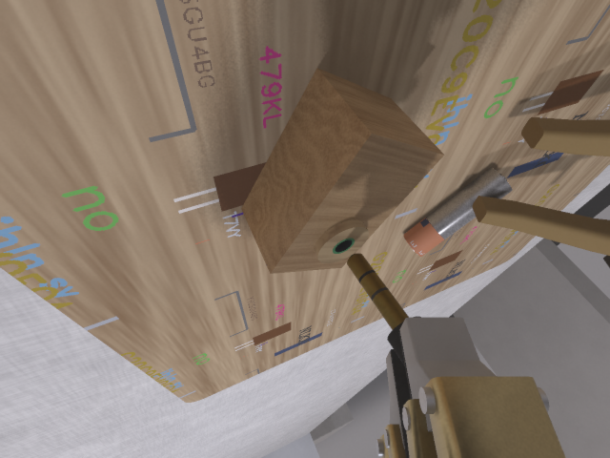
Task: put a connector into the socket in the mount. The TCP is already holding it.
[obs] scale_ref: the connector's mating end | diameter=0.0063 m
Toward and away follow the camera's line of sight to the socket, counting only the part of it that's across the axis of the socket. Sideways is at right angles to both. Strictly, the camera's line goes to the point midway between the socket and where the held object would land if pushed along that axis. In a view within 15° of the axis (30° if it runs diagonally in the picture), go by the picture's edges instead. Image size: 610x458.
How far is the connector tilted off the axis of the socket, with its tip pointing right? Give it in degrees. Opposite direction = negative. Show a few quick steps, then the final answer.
Tip at [353, 257]
20 mm back along its center line: [385, 302]
If it were straight, that would be at [383, 307]
The difference has a component of 4.0 px right
At about 3.18 px/mm, that's 4.0 / 3.18 = 1.3 mm
Its tail end leans asin(1.3 / 20) = 4° that way, so its tip points left
Final answer: -4

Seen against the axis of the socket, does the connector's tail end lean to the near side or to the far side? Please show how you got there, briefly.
If it were straight, the connector would be seen about 67° from end-on
It's seen about 59° from end-on
Its tail end leans 67 - 59 = 8° to the near side, so its tip points to the far side
Final answer: near side
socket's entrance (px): [343, 246]
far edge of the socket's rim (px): [345, 249]
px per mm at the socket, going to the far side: 1.2
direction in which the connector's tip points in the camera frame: [-0.42, -0.66, 0.62]
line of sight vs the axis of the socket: 64°
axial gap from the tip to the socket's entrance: 5.8 mm
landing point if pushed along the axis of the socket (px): [345, 244]
